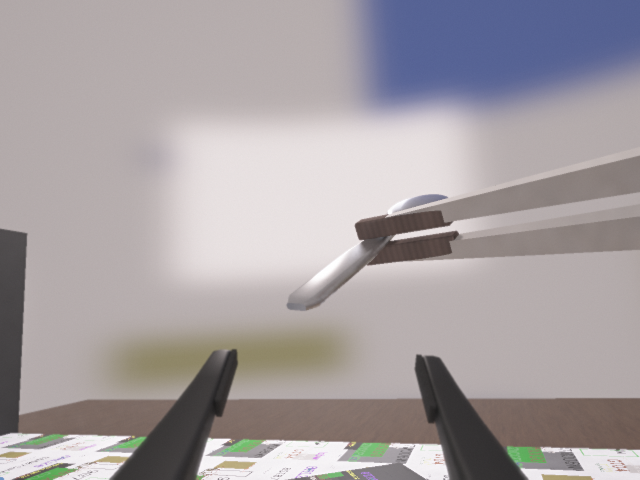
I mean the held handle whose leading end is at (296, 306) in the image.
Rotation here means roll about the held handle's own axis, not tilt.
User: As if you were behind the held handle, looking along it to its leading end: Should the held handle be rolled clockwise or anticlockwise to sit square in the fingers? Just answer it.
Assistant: Clockwise
